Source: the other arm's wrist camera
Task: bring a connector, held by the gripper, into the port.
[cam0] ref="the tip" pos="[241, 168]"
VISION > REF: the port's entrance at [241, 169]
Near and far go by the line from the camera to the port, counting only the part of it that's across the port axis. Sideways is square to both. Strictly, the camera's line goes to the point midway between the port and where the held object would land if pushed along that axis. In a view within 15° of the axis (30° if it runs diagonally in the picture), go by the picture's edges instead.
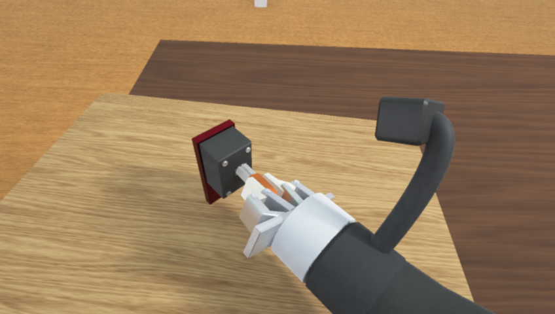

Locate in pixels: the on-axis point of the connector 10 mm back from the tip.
[248, 175]
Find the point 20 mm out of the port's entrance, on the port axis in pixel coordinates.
[256, 182]
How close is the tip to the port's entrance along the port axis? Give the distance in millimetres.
0 mm
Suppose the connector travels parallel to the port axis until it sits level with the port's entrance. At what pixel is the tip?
[241, 168]
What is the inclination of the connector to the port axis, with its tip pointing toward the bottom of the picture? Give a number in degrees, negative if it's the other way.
-3
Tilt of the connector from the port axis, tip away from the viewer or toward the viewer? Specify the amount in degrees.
Toward, 2°
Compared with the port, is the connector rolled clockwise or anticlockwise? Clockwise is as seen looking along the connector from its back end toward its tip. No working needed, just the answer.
Clockwise
